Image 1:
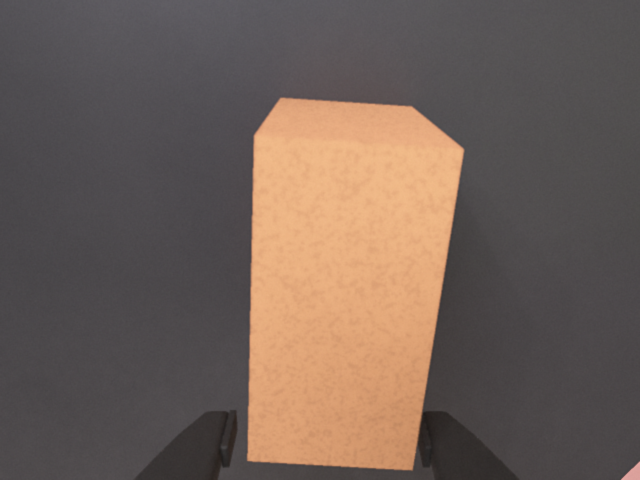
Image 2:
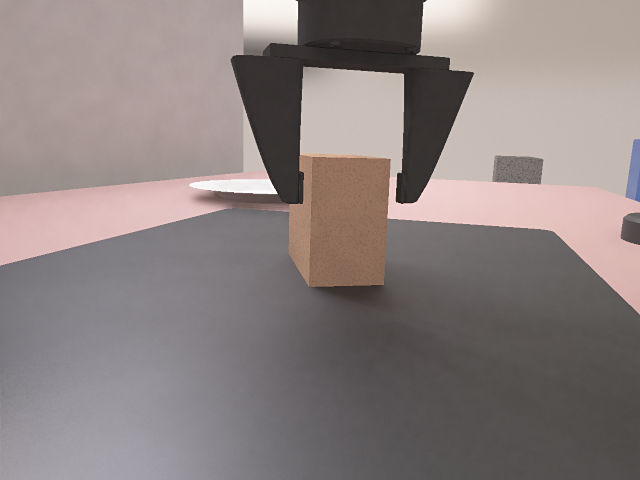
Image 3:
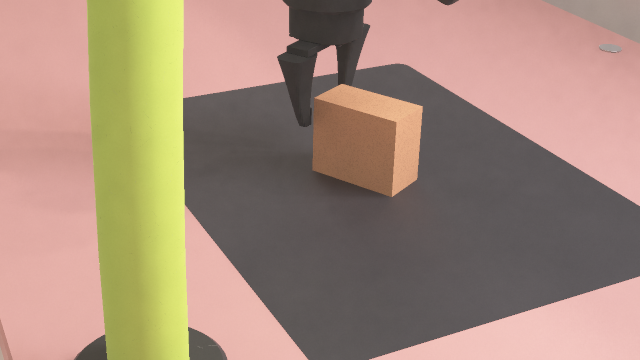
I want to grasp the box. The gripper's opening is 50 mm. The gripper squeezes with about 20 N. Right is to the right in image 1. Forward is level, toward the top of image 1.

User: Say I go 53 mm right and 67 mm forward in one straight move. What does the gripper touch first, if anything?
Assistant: The box
